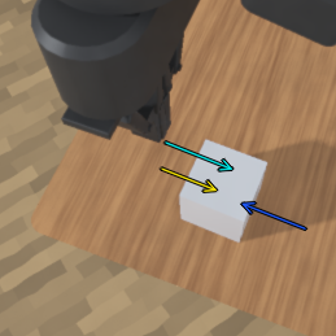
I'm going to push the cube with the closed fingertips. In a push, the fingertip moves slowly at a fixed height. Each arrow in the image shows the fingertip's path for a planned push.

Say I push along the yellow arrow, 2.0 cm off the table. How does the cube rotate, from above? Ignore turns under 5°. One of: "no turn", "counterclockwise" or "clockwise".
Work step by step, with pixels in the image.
The push goes from (161, 168) to (215, 190).
In the image, it goes mostly right.
The center of mass is at (222, 191).
The push's line passes through the center of mass.
Pushing right, through the center of mass, slides it with almost no turn.
Answer: no turn
